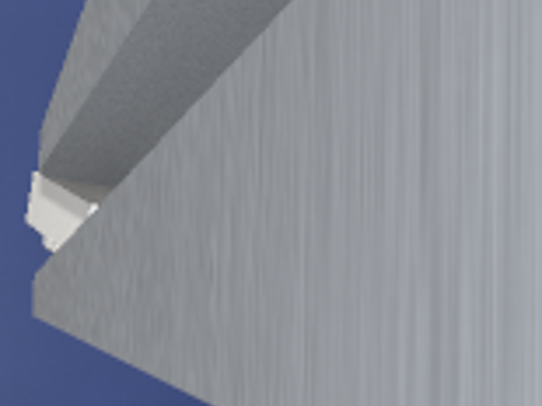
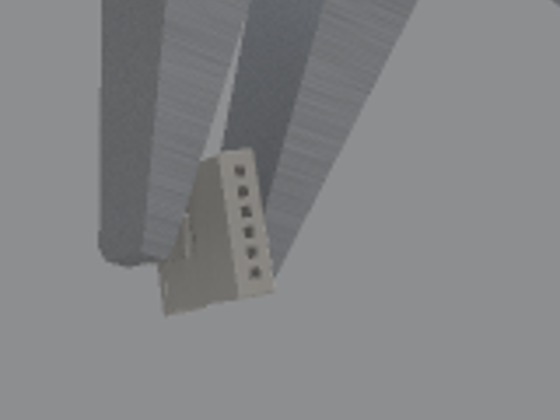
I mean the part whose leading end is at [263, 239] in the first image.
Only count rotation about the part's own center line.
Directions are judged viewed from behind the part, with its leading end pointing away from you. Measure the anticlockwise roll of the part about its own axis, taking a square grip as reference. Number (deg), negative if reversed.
-24
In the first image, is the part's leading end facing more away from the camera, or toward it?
away
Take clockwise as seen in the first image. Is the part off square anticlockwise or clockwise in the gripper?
clockwise
